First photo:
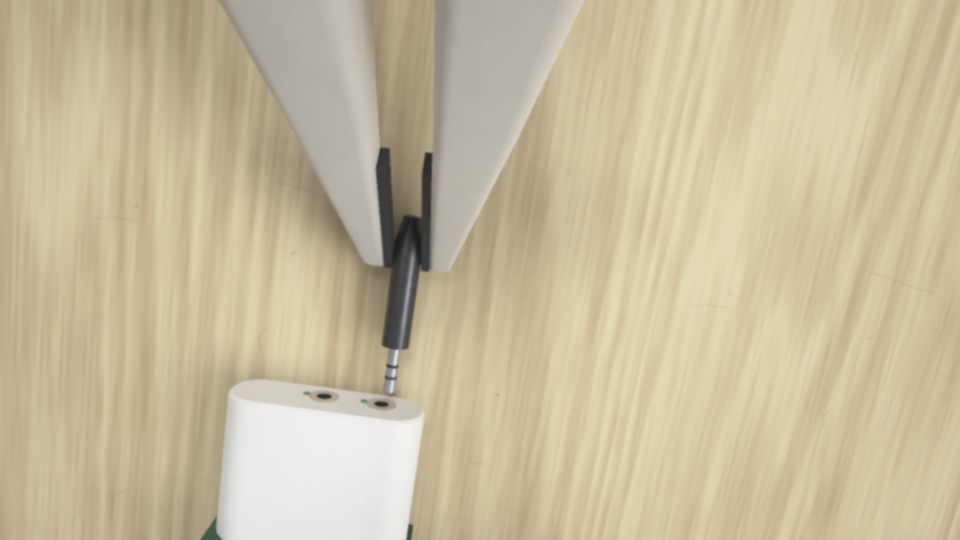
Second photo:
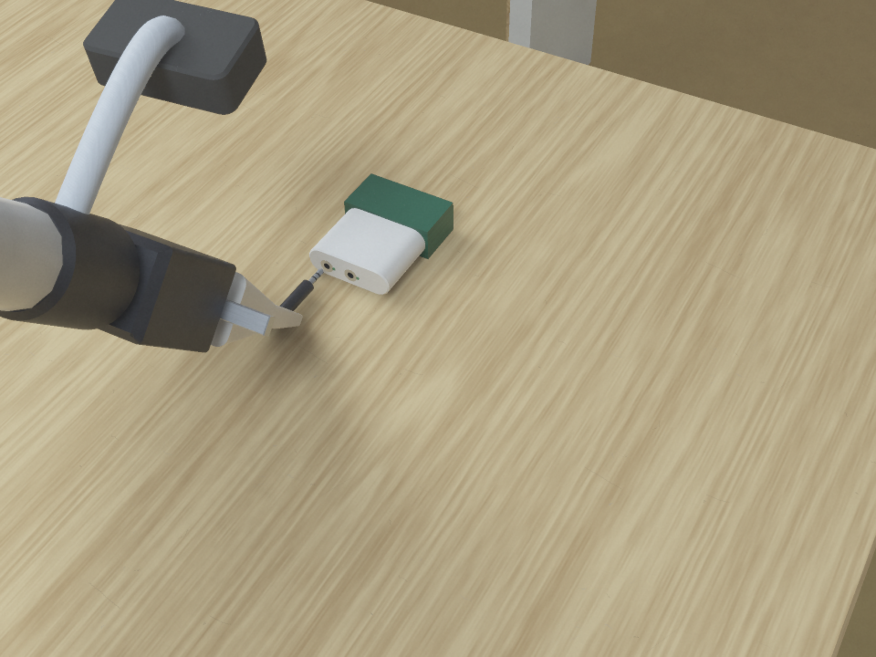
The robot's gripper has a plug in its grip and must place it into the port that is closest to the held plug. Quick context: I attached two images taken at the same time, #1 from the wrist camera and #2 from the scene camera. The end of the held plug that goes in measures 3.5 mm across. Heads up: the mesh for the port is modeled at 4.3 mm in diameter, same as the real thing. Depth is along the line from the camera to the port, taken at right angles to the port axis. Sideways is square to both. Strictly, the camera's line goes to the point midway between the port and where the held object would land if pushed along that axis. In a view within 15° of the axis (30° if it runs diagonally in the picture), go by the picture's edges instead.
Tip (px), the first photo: (388, 392)
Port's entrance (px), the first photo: (381, 404)
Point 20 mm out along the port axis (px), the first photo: (390, 337)
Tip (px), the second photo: (321, 270)
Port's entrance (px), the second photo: (326, 266)
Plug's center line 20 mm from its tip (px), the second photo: (302, 291)
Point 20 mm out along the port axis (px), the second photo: (307, 287)
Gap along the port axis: 0.0033 m
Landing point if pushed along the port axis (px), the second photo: (324, 267)
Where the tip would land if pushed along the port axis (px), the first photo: (387, 403)
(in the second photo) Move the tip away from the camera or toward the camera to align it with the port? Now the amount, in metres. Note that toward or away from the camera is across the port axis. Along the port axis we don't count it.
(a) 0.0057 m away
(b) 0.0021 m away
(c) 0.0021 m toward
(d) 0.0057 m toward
c
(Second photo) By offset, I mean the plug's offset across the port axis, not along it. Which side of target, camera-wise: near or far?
Far.
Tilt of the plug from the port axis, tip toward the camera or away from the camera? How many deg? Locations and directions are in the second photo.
0°
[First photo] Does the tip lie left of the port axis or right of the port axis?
Right
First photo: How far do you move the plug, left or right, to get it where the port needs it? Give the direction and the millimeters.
1.6 mm left
